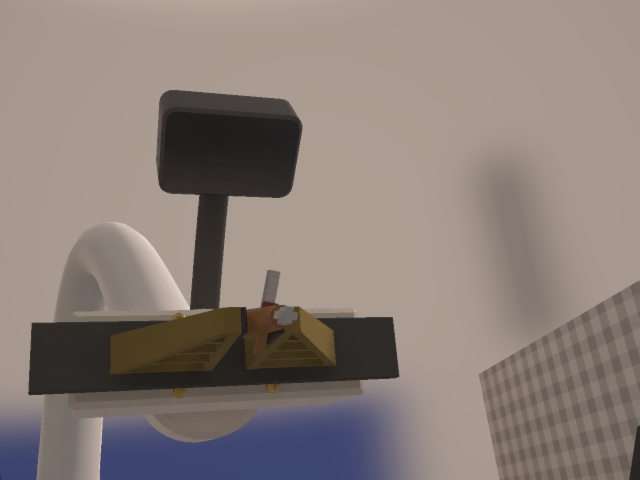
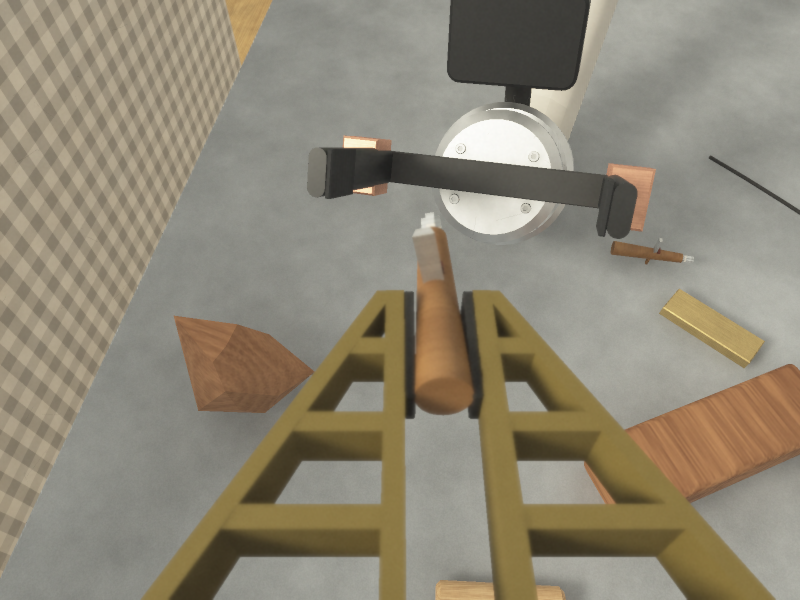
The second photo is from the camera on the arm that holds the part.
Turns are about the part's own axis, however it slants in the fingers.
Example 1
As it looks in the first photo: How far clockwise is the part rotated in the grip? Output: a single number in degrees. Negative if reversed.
12

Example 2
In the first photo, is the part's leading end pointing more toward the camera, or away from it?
toward

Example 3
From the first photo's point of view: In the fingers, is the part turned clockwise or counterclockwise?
clockwise

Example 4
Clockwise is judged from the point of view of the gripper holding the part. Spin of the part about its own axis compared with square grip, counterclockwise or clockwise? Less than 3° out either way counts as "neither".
counterclockwise

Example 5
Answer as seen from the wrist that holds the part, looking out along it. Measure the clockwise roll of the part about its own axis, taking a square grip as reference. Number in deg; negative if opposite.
-12
